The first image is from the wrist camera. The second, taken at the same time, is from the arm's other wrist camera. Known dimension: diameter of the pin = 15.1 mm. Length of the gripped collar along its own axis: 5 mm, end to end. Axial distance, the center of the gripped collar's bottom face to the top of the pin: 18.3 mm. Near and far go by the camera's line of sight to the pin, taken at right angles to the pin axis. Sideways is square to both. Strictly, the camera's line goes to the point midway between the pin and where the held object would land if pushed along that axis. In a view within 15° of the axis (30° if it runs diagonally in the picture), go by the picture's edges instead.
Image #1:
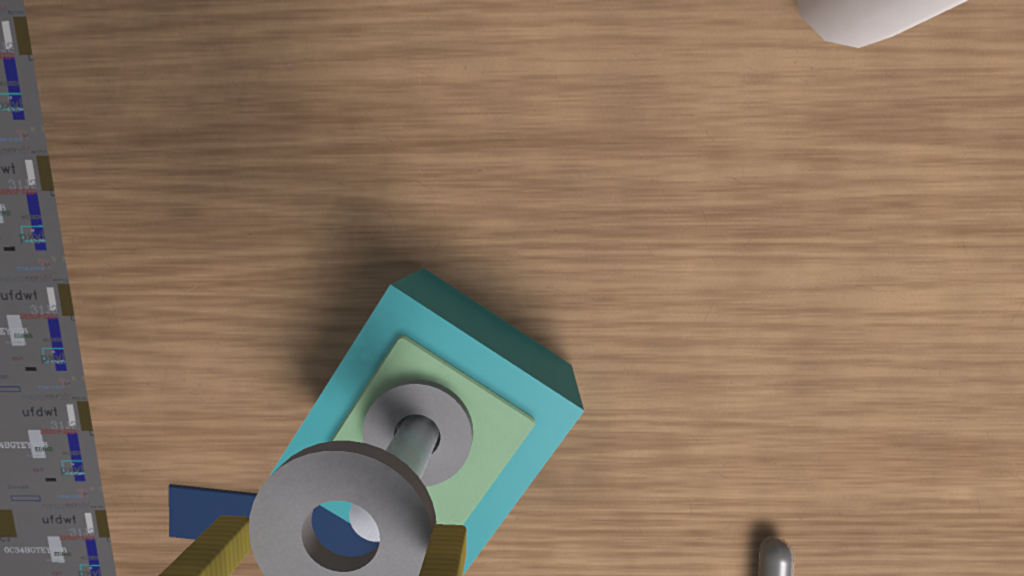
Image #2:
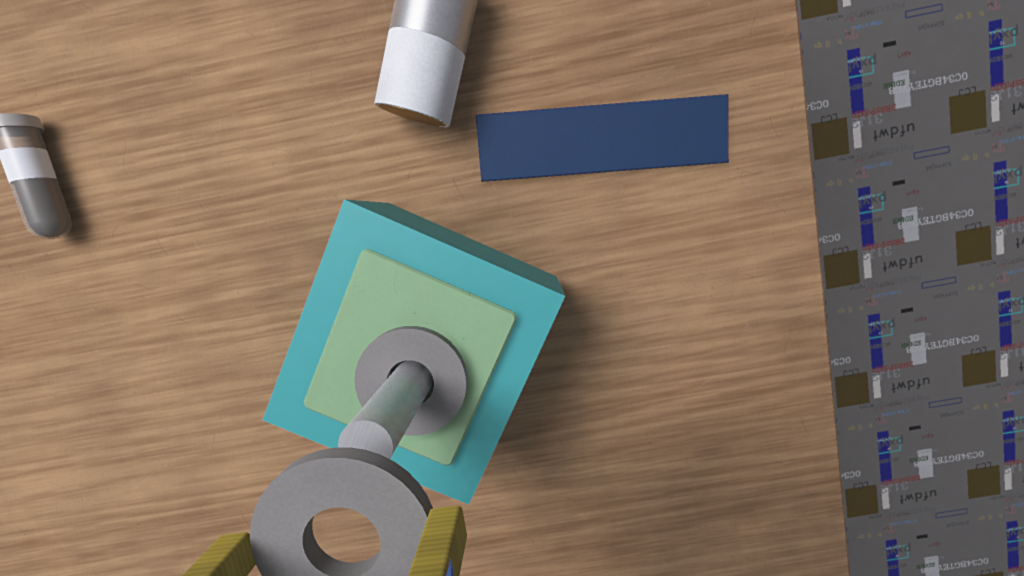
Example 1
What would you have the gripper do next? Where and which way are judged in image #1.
Move the gripped collar 5.5 mm right and 10.2 mm away from the camera. Then push it straight on.
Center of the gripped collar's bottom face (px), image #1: (348, 522)
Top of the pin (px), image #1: (376, 517)
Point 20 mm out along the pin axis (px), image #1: (348, 571)
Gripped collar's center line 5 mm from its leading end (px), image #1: (340, 536)
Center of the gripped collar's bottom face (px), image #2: (349, 528)
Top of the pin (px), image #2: (365, 446)
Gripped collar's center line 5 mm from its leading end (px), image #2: (341, 543)
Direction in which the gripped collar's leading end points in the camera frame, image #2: [0.02, -0.16, 0.99]
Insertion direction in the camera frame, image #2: [0.02, -0.16, 0.99]
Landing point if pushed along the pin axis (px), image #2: (374, 484)
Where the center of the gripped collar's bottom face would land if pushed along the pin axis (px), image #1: (374, 479)
